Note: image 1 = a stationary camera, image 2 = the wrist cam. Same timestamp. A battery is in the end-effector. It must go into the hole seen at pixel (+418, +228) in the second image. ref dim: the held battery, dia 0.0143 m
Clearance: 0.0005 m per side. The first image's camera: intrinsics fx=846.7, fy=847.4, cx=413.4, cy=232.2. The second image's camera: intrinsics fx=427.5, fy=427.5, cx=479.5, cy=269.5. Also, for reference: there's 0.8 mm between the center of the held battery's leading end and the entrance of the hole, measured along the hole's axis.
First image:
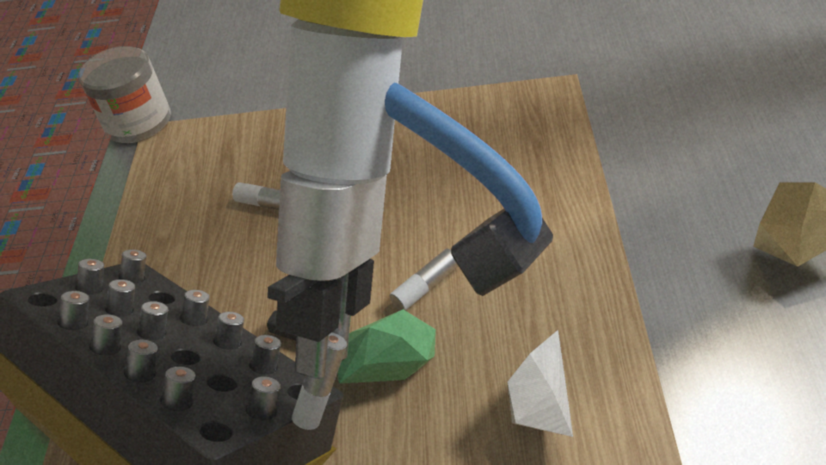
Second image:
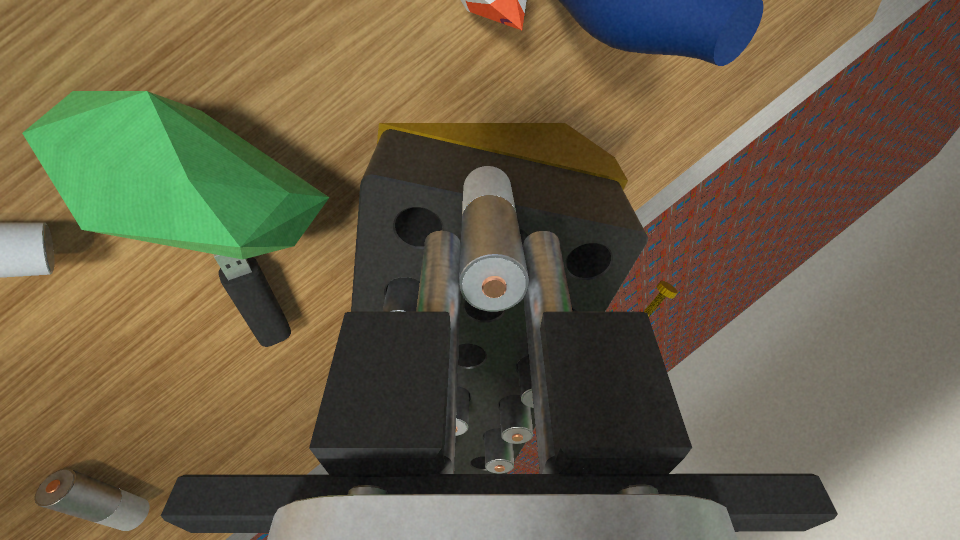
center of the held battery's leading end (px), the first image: (305,420)
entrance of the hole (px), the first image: (301,391)
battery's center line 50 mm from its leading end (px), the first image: (333,340)
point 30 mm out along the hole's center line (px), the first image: (311,343)
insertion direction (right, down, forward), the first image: [-0.22, 0.91, 0.36]
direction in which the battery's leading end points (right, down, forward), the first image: [-0.32, 0.86, 0.39]
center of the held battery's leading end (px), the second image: (487,188)
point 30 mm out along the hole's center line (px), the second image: (406,291)
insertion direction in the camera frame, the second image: [0.00, -0.64, 0.77]
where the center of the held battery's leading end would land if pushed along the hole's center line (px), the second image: (487,187)
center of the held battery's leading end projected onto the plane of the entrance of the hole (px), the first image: (305,422)
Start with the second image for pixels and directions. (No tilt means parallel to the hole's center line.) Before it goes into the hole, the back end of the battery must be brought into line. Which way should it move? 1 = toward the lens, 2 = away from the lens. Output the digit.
2
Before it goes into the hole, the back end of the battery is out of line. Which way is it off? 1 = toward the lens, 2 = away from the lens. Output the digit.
1
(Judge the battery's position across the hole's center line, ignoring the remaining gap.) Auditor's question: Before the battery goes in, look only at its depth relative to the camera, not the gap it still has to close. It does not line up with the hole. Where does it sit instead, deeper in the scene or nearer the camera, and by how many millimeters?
Nearer the camera, 17 mm
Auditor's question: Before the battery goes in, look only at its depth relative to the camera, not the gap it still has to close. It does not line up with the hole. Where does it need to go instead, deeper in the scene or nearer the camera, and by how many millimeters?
Deeper in the scene, 17 mm
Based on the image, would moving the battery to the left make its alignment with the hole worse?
No
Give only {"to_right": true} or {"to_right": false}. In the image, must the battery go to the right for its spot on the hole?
{"to_right": false}
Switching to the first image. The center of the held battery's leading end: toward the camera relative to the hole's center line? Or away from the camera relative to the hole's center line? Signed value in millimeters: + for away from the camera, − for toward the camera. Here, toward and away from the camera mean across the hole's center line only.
-26
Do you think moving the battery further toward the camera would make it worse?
Yes
